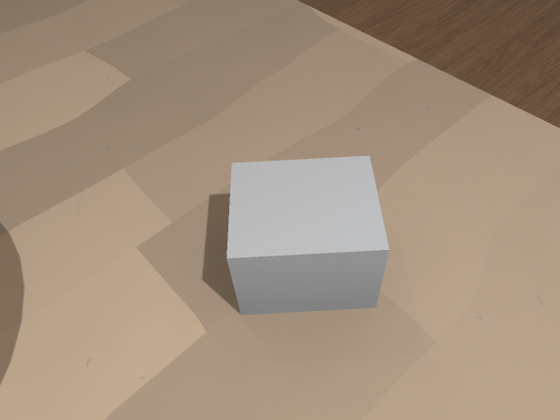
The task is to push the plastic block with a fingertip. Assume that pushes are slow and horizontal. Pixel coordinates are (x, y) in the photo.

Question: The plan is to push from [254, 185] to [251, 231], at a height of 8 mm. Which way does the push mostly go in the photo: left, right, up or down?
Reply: down

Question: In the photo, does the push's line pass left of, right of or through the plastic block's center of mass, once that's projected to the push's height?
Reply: Left of it

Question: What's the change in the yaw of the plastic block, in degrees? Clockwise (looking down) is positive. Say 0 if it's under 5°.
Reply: -20
